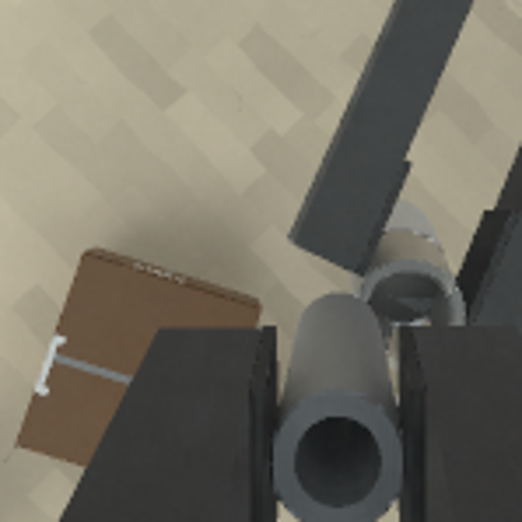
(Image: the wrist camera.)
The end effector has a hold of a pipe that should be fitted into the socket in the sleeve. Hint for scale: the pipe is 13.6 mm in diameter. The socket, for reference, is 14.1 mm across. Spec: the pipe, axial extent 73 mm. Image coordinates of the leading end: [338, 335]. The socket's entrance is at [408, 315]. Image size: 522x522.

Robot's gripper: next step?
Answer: Tilt the pipe's tail end 7 degrees further from the camera, pivoting on its leading end. Move the pipe 11.8 mm to the right. Then guide it straight in.
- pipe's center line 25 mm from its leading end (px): [338, 366]
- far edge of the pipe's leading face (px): [343, 379]
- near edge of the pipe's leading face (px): [333, 292]
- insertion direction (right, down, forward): [-0.01, 0.00, 1.00]
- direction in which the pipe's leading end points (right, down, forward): [0.00, 0.13, 0.99]
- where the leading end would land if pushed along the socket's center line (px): [338, 320]
